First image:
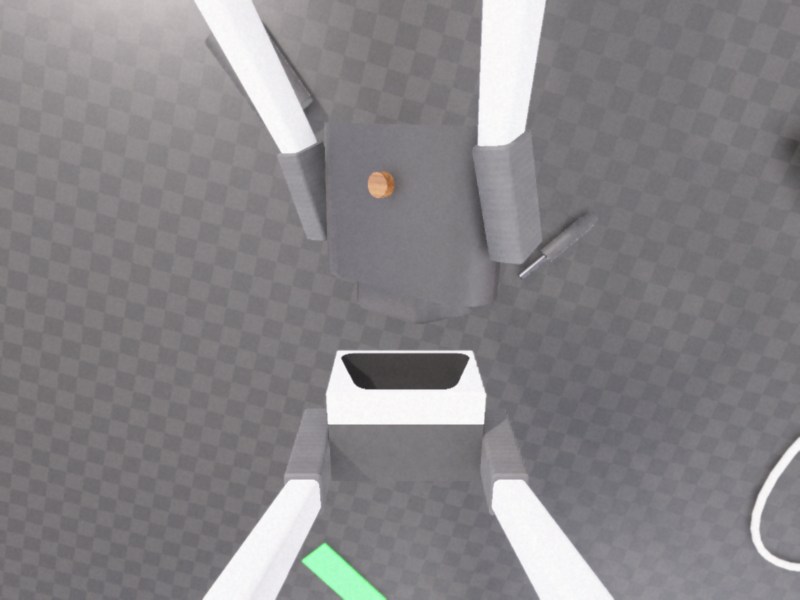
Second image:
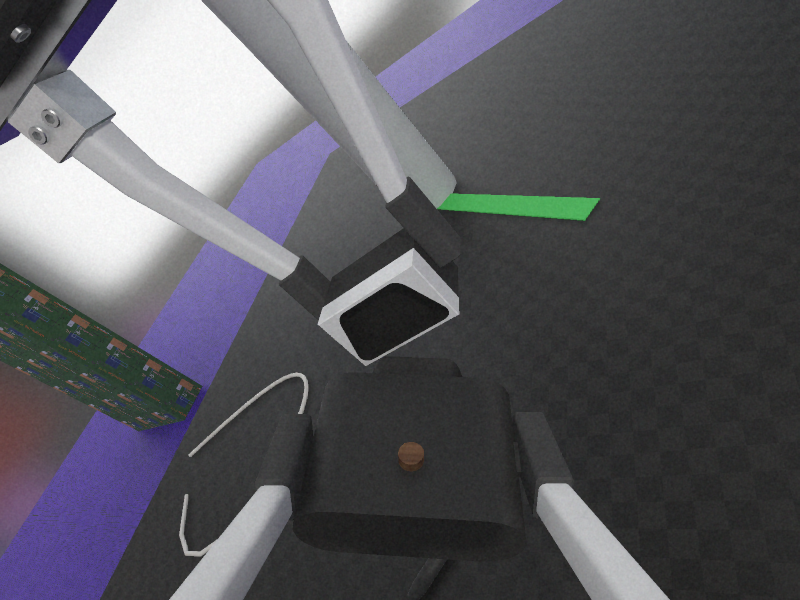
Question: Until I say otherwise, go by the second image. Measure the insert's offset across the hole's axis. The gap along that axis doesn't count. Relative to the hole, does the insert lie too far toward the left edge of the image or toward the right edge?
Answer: It lies too far toward the right edge.
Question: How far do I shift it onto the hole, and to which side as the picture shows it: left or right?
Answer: 12 mm to the left
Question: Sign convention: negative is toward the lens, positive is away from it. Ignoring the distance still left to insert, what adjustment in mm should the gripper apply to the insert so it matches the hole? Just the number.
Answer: -13
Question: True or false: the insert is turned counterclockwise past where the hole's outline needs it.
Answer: False
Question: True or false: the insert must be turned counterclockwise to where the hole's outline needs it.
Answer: True
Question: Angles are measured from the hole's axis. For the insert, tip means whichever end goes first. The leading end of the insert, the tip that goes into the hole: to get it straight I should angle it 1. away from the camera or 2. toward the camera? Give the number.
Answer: 1
